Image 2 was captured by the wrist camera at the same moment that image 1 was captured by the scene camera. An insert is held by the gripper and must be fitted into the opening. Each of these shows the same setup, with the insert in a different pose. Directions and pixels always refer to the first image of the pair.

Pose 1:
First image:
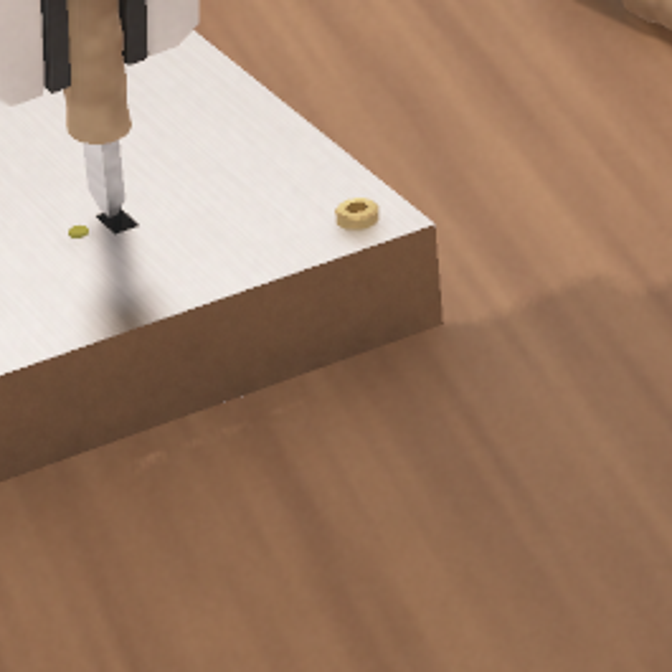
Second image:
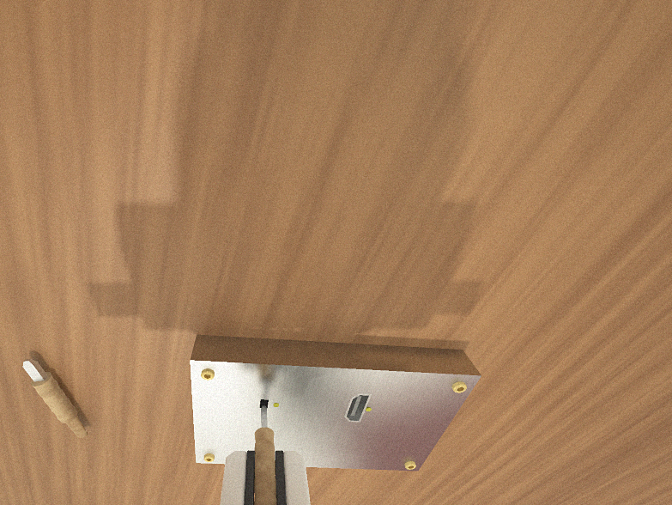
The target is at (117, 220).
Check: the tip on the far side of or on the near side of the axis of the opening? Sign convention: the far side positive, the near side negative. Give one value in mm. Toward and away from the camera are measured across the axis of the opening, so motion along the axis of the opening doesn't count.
1.6
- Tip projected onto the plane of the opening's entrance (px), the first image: (108, 213)
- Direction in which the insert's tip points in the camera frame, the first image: [0.09, 0.75, 0.66]

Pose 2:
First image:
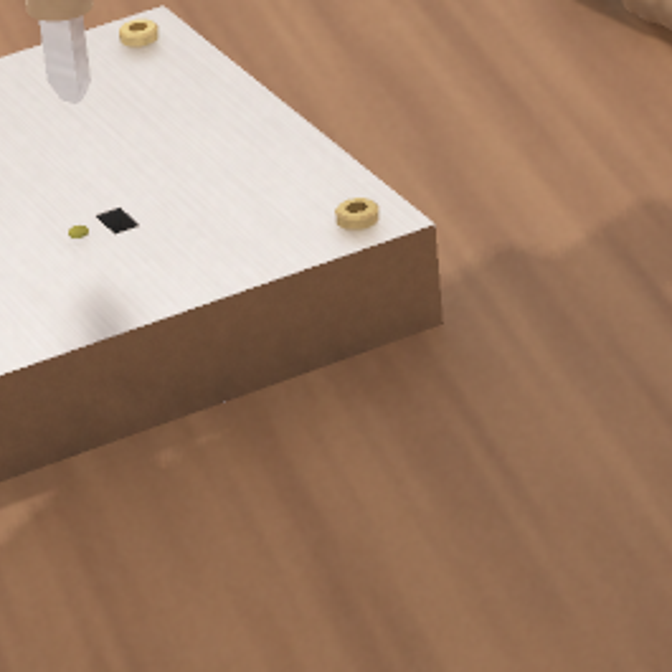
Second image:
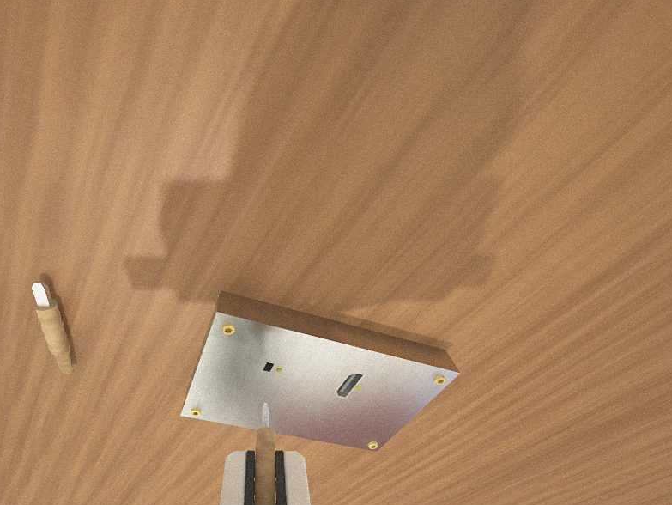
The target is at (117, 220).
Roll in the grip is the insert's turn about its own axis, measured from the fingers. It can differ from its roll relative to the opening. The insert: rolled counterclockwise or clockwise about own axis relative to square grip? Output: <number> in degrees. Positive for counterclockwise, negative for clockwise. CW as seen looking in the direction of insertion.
6
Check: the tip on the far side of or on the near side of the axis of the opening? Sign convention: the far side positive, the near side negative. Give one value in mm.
4.8
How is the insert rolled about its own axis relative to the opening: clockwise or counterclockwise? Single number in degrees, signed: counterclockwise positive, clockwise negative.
25
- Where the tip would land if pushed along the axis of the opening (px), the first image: (86, 201)
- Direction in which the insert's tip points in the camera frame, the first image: [0.11, 0.81, 0.58]

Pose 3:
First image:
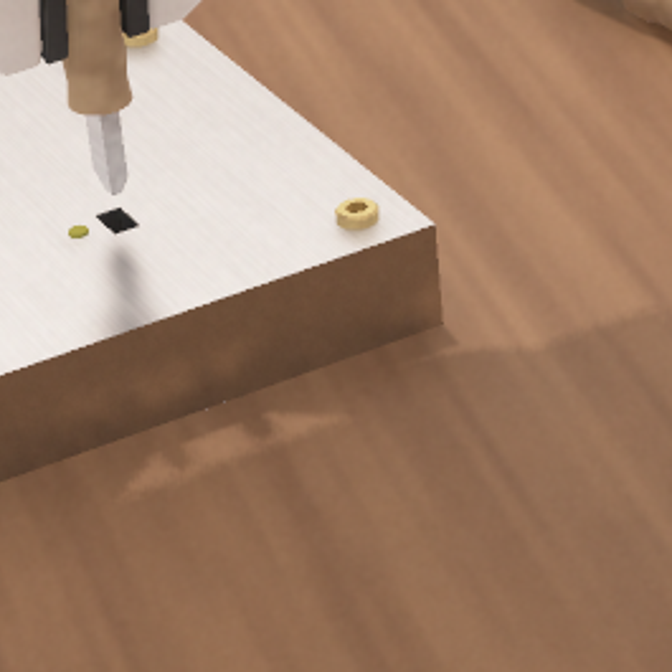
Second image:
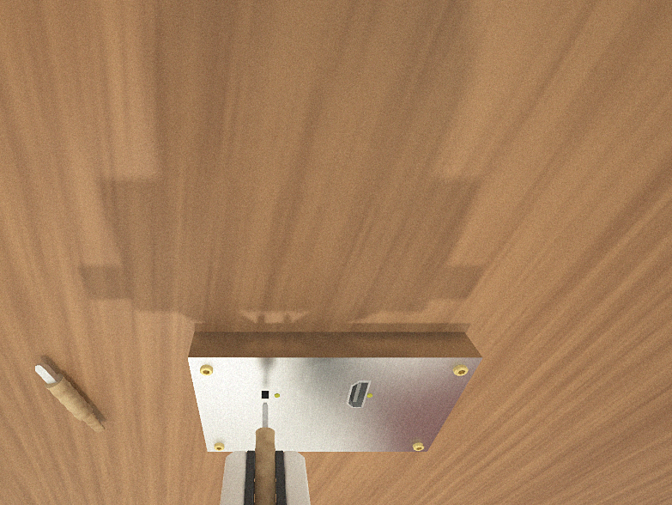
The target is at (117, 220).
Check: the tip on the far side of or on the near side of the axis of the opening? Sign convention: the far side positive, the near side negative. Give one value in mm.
0.0
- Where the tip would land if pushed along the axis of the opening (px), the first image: (117, 220)
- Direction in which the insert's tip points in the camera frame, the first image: [0.12, 0.80, 0.59]

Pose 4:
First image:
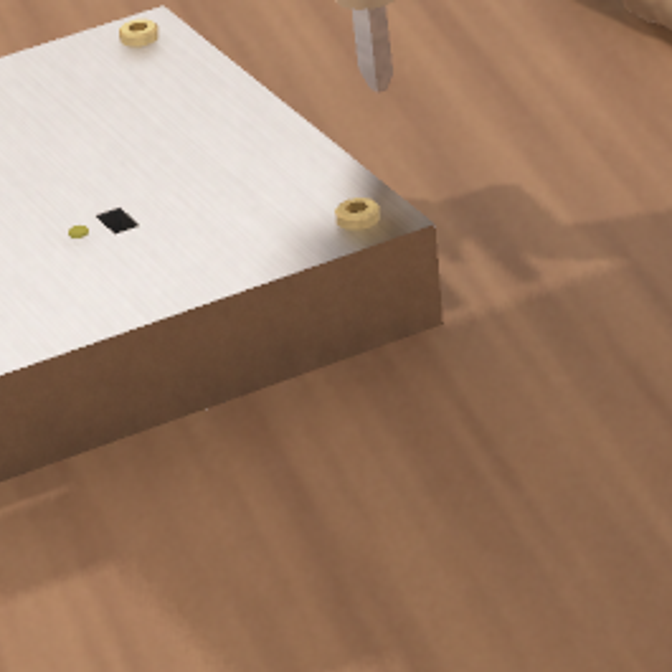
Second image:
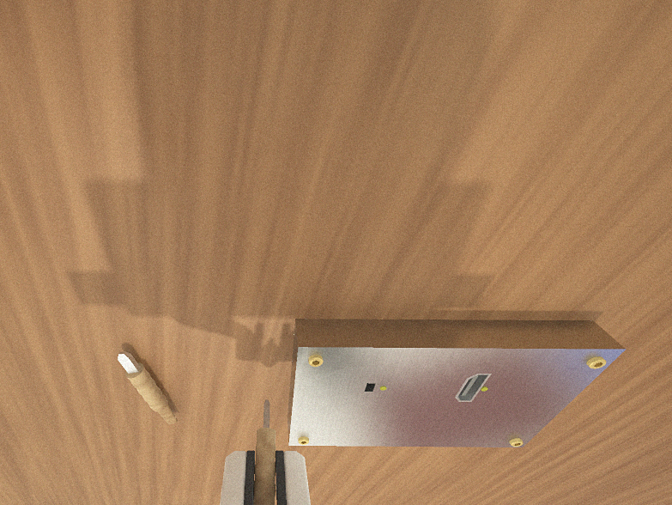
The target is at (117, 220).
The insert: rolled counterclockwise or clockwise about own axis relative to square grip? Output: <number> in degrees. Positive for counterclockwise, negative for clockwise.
-1
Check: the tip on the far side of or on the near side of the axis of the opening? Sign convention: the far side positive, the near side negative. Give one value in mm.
20.7
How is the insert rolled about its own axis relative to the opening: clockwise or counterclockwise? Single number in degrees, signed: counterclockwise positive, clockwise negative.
-1
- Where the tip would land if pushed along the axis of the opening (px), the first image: (378, 91)
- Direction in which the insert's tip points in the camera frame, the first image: [0.14, 0.85, 0.51]

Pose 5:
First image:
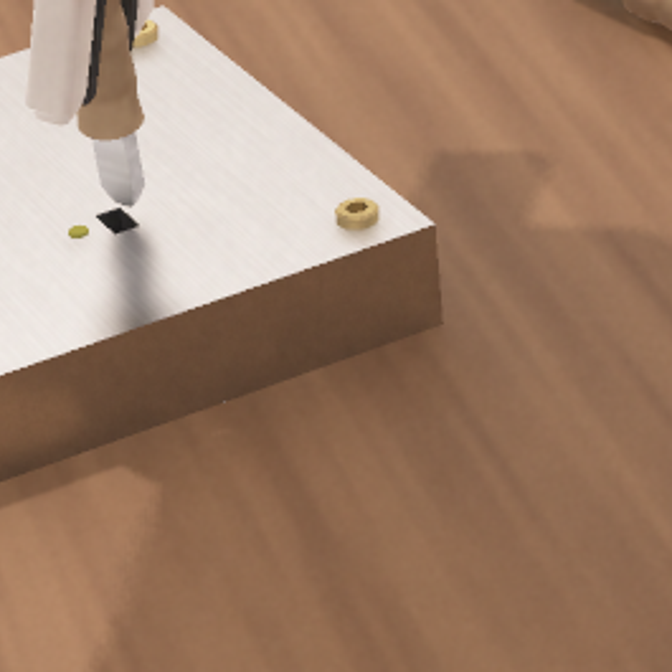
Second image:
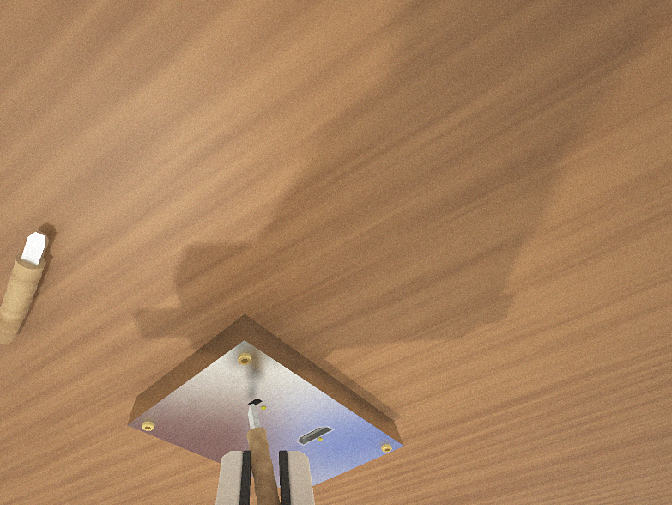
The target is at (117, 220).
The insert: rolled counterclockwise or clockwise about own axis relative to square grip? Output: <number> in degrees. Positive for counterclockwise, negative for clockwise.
-17
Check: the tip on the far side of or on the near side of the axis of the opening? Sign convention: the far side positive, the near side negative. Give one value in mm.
0.9
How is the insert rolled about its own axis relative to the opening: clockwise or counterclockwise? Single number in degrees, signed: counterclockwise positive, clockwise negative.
29
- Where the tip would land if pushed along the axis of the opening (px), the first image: (128, 214)
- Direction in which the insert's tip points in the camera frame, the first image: [0.15, 0.70, 0.70]
